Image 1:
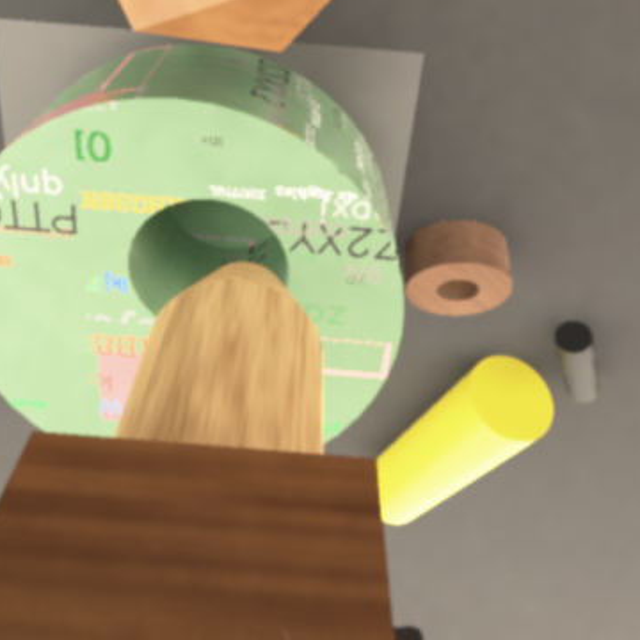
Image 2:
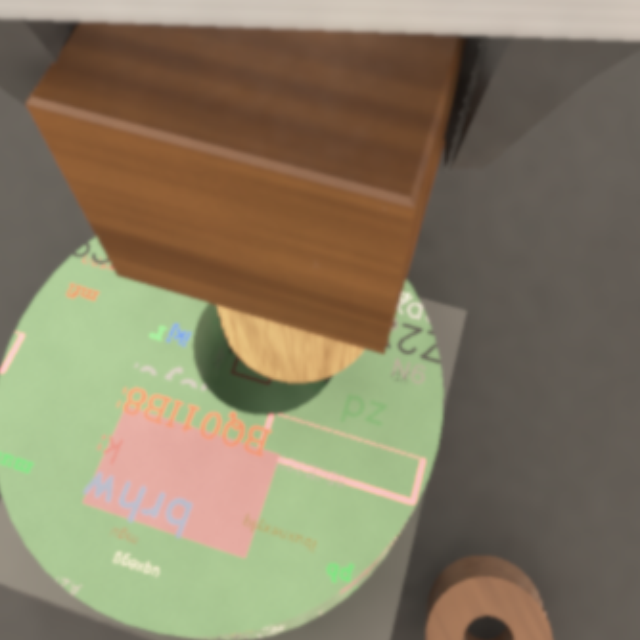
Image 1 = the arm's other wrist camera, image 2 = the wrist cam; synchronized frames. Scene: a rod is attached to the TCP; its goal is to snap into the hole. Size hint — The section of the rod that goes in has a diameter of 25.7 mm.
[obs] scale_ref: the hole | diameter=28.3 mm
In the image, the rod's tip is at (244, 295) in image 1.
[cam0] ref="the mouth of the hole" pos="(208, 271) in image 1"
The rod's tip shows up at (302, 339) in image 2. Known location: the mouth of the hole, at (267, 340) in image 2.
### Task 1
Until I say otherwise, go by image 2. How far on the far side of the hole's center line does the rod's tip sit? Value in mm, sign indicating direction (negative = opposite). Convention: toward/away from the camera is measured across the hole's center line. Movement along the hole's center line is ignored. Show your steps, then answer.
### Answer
Image 2: leading end at (302, 339), hole at (267, 340)
Image 1: leading end at (244, 295), hole at (208, 271)
Let g be the gap along the axis, d the offset away from image 2's camera, and s the offset to the right in image 2
s ≈ 6.3 mm
In image 2 it looks -0.9 mm out along the axis: 0.36 g + 0.93 d - 0.06 s = -0.9
In image 1 it looks 2.4 mm out along the axis: 0.54 g - 0.68 d - 0.5 s = 2.4
Solving: g = 6.4 mm, d = -3.1 mm
Final answer: -3.1
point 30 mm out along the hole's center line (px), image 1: (178, 386)
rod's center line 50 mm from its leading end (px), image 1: (201, 562)
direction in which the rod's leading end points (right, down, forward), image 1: [0.04, -0.46, 0.89]
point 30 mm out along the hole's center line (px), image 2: (256, 272)
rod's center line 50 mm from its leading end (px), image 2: (293, 196)
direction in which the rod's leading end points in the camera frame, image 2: [-0.02, 0.51, 0.86]
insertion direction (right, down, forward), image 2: [-0.02, 0.51, 0.86]
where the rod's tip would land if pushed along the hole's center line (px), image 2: (302, 351)
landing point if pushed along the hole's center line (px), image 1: (248, 274)
